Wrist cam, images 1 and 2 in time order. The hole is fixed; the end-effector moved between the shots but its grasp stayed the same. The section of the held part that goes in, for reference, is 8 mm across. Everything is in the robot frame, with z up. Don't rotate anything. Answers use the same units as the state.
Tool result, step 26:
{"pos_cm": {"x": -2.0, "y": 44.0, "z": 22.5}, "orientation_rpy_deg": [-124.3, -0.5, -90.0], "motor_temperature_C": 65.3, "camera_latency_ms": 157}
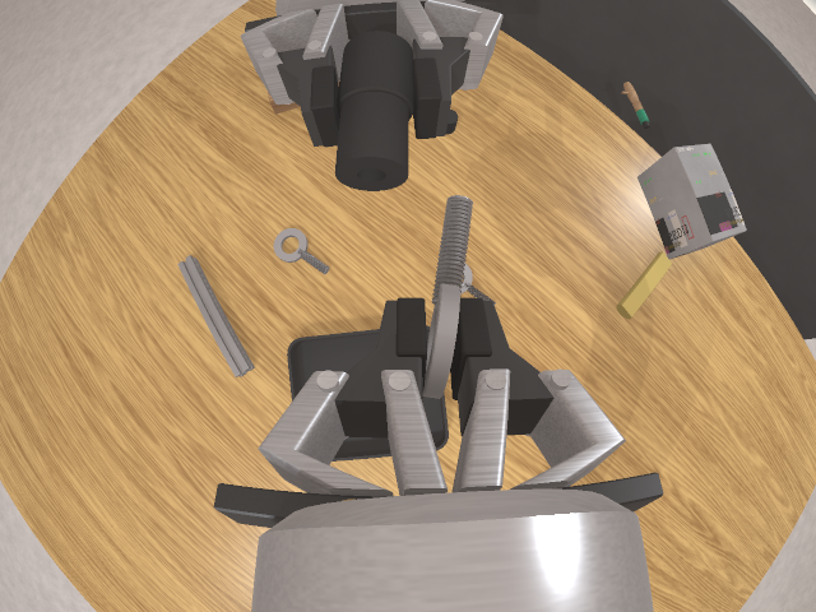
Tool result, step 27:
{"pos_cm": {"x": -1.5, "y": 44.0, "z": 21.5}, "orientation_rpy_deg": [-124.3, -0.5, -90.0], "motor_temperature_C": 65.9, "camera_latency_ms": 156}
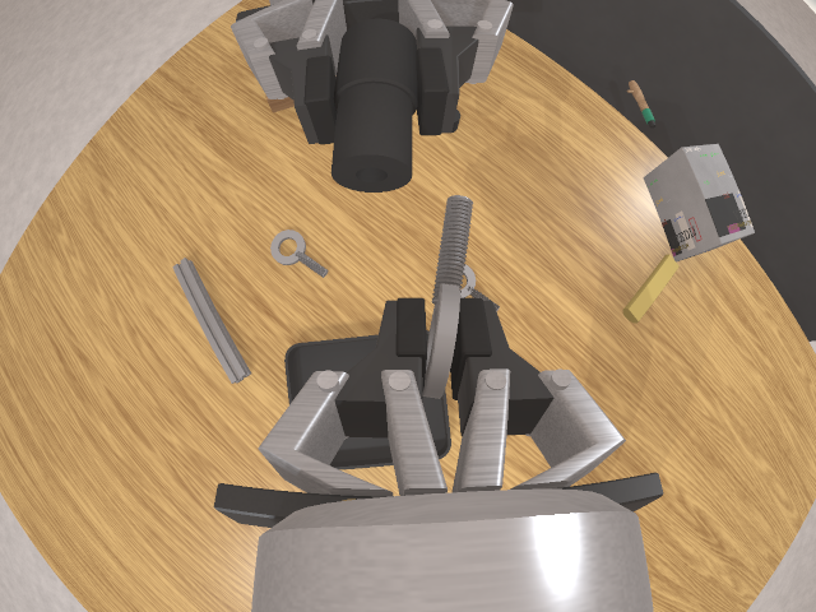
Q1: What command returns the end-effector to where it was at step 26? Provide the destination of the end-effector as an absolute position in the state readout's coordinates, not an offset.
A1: {"x": -2.0, "y": 44.0, "z": 22.5}
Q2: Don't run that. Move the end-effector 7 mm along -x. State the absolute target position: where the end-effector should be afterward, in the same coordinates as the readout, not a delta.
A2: {"x": -2.2, "y": 44.0, "z": 21.5}
